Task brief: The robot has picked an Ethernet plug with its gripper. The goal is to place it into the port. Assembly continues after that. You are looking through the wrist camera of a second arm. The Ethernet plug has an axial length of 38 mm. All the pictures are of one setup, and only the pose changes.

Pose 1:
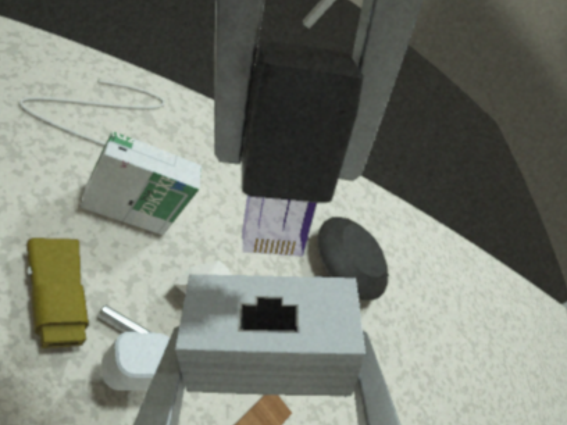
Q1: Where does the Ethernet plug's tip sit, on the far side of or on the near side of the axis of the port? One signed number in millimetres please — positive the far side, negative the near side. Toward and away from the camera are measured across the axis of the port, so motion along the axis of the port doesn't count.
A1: +4.2
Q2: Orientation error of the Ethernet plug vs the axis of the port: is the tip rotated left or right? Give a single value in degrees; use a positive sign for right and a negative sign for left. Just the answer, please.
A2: -8
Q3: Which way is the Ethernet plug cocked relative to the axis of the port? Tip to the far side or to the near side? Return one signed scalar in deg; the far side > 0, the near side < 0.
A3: -1
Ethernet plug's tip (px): (271, 243)

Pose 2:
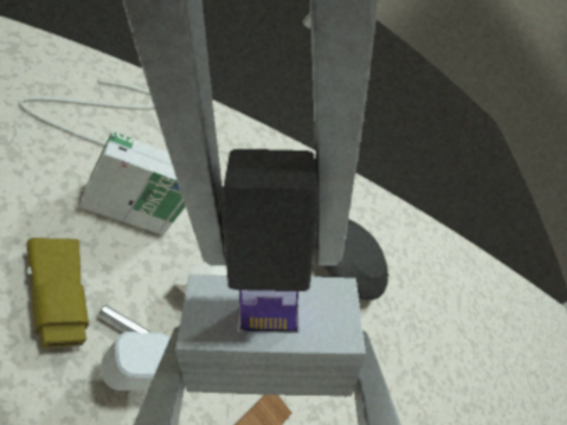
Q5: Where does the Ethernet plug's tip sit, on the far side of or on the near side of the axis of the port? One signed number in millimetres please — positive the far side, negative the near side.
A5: 0.0
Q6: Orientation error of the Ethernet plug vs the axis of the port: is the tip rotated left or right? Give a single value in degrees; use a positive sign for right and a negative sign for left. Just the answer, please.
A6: 0
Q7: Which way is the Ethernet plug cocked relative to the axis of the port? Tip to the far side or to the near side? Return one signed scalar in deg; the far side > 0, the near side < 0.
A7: 0
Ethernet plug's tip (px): (268, 317)

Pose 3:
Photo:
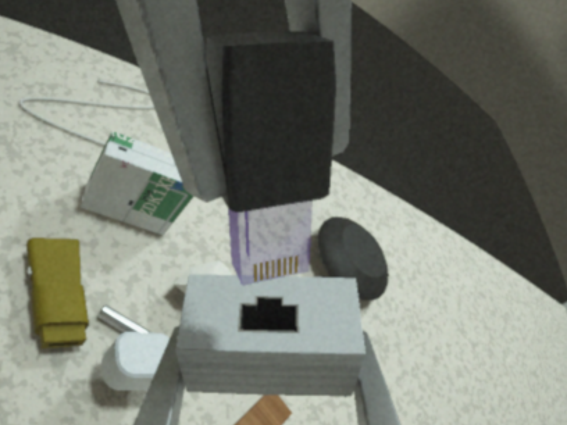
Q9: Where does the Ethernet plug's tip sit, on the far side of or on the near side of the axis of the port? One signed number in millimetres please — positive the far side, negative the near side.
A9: -7.4
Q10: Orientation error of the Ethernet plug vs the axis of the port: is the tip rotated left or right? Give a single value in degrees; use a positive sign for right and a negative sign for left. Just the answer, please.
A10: +1
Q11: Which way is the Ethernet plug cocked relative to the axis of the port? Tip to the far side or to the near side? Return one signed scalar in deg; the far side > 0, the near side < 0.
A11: -9
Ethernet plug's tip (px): (269, 268)
